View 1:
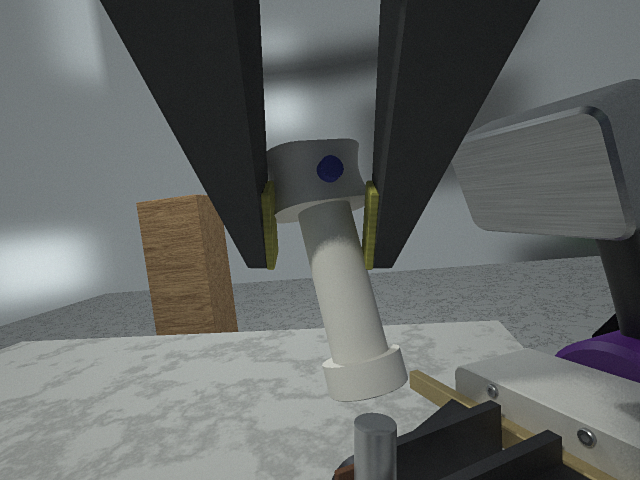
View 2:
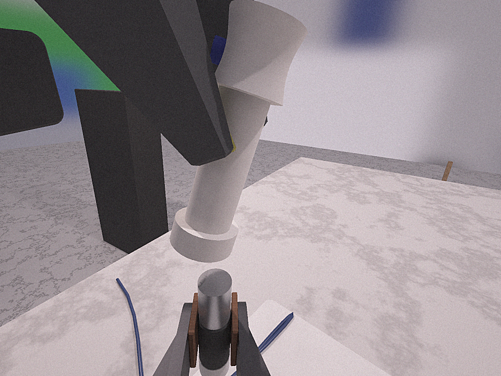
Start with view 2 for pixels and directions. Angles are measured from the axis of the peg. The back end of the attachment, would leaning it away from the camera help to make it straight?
No
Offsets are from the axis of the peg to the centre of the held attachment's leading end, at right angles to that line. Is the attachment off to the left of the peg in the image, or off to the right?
It's off to the left.
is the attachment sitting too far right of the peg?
no
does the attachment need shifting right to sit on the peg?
yes
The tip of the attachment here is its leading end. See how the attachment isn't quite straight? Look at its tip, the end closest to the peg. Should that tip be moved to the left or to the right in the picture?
Right
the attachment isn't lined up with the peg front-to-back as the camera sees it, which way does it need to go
forward, toward the camera
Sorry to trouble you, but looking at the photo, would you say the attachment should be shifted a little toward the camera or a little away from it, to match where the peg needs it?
toward
